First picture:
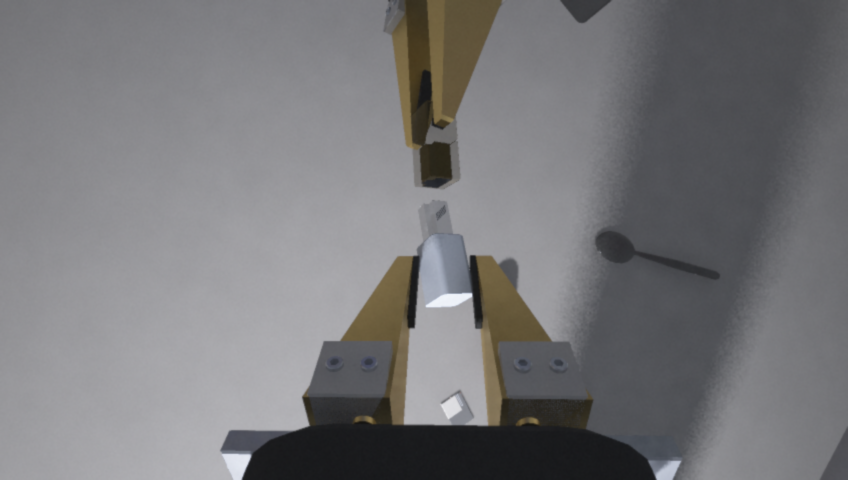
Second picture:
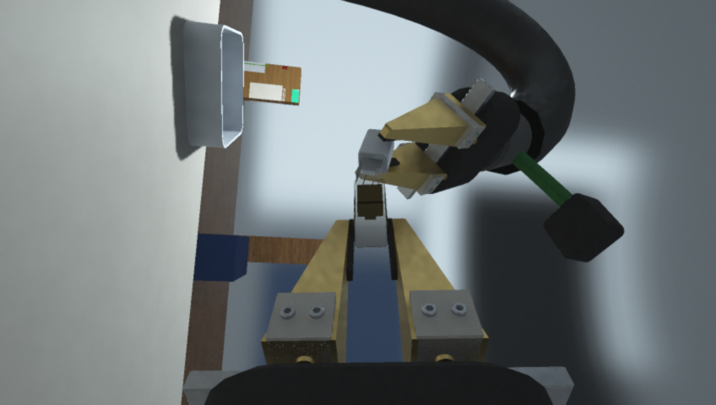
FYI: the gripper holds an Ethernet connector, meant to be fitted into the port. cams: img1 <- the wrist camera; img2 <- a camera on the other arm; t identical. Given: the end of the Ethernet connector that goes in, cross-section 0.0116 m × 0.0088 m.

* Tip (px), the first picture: x=432, y=207
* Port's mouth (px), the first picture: x=437, y=183
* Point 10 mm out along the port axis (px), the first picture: x=438, y=207
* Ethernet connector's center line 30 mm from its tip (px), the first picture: x=445, y=278
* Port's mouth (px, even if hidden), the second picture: x=369, y=189
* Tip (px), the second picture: x=366, y=180
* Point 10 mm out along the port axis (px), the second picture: x=369, y=177
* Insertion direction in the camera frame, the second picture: [-0.01, 0.68, -0.73]
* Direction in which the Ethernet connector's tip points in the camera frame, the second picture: [-0.23, 0.66, -0.71]
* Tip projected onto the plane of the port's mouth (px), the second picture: x=366, y=192
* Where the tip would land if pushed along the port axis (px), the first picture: x=431, y=183
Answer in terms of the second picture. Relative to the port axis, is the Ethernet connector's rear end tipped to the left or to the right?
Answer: Right
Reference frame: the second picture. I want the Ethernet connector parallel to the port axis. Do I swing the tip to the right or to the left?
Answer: Right
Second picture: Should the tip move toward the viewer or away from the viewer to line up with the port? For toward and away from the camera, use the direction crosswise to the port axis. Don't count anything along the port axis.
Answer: Toward
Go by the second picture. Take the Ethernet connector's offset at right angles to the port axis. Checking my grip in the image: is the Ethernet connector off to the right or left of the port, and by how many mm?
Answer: Left, 1 mm
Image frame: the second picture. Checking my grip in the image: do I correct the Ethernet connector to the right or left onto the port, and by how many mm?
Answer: Right, 1 mm
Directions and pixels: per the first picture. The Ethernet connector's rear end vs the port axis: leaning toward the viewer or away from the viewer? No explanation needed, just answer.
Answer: Toward
